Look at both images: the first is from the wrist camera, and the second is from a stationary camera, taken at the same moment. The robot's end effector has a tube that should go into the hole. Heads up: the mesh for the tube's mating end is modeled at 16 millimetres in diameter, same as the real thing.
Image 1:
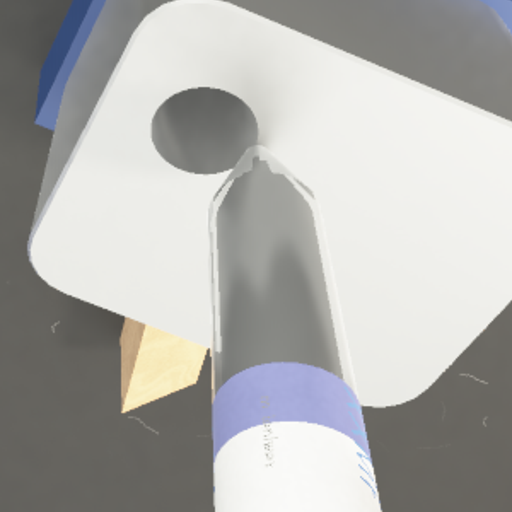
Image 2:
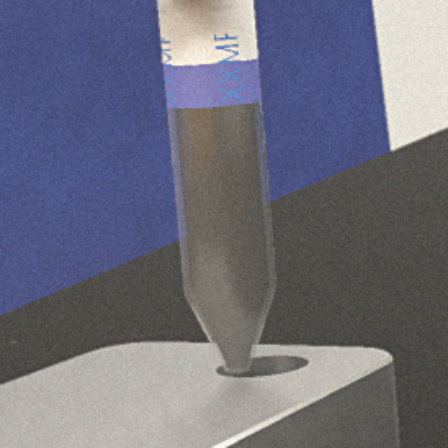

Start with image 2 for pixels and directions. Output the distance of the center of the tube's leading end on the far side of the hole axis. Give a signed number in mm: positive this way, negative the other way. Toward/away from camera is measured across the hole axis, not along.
-7.8
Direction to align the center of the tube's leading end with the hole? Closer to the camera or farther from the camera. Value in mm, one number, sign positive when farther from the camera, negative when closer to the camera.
7.8
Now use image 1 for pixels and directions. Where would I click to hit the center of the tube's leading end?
(257, 155)
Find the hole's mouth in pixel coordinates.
(204, 132)
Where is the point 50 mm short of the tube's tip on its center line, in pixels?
(288, 438)
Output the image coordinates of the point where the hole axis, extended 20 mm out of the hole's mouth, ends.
(205, 217)
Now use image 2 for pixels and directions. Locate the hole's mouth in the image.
(262, 366)
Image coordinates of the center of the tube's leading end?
(237, 370)
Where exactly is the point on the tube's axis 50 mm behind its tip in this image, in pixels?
(212, 85)
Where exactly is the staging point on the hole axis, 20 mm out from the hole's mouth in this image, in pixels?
(252, 256)
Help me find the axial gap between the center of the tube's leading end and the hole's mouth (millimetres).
1.4 mm
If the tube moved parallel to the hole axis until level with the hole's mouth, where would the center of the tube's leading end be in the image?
(238, 378)
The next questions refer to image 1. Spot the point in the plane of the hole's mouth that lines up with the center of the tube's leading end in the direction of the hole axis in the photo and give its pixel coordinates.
(256, 150)
